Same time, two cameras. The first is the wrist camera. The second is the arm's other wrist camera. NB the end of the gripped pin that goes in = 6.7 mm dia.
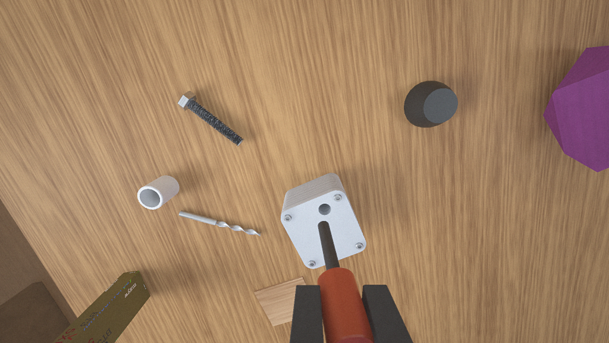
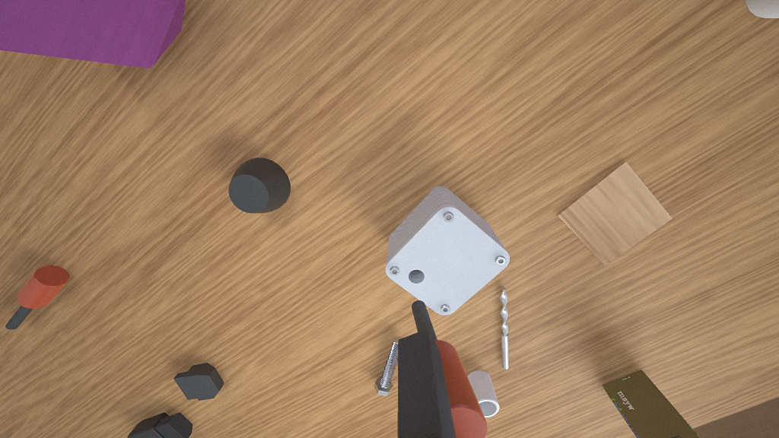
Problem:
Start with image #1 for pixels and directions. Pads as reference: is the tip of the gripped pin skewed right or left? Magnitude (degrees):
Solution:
4.9° left
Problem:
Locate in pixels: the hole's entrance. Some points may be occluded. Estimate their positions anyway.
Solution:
[324, 209]
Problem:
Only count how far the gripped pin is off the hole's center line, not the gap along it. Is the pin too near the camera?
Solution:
Yes
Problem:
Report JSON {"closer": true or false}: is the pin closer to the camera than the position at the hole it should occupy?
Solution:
{"closer": true}
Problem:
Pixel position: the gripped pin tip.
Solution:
[323, 224]
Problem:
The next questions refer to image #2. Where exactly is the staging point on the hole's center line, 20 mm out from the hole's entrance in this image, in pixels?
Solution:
[417, 299]
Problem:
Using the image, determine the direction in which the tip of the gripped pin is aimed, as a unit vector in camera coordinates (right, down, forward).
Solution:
[-0.06, -0.22, 0.97]
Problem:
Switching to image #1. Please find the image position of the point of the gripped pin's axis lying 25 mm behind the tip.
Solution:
[330, 257]
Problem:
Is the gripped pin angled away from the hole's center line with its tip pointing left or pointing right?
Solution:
Left
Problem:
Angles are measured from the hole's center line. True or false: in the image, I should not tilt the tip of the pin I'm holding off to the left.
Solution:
True
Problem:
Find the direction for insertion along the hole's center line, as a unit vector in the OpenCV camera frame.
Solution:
[0.01, -0.30, 0.95]
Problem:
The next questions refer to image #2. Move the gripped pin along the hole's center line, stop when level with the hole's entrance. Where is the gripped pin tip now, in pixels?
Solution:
[416, 280]
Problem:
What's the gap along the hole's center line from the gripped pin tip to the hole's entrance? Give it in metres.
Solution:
0.0216 m
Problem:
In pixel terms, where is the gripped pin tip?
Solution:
[418, 306]
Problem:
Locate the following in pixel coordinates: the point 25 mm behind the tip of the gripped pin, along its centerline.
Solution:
[427, 338]
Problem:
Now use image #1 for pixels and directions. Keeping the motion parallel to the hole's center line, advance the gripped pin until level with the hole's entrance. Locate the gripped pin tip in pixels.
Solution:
[321, 208]
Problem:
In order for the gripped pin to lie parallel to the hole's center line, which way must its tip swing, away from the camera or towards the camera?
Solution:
Away
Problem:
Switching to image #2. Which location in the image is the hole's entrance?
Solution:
[416, 276]
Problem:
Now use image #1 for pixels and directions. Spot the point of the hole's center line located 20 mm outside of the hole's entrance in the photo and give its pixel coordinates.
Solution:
[327, 224]
